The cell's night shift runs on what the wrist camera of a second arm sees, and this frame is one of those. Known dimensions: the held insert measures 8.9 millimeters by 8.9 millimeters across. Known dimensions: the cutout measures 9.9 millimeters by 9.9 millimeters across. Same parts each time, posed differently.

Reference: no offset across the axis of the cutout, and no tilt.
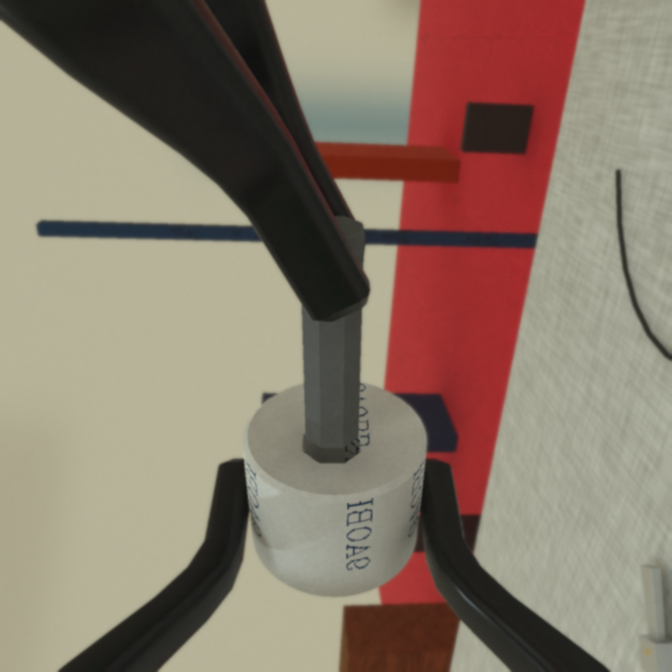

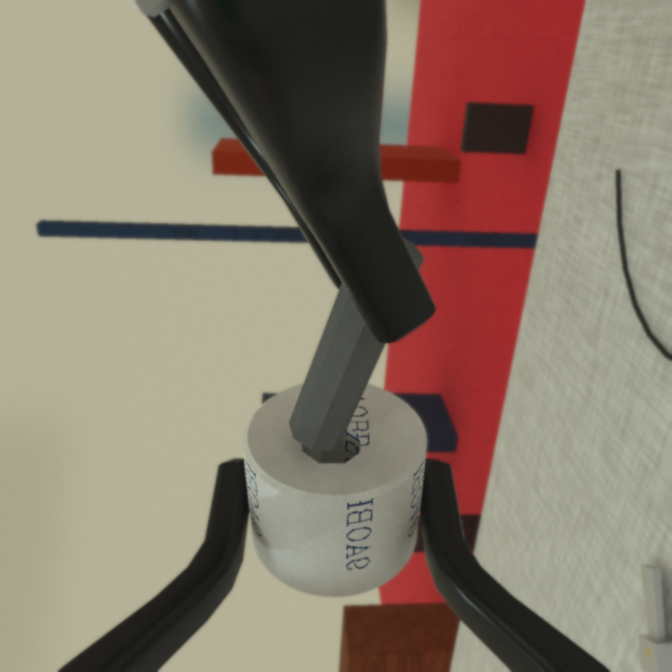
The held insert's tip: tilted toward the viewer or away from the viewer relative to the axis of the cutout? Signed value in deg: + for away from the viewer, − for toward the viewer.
3
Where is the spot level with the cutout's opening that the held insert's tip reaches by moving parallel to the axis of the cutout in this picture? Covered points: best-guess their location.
[315, 441]
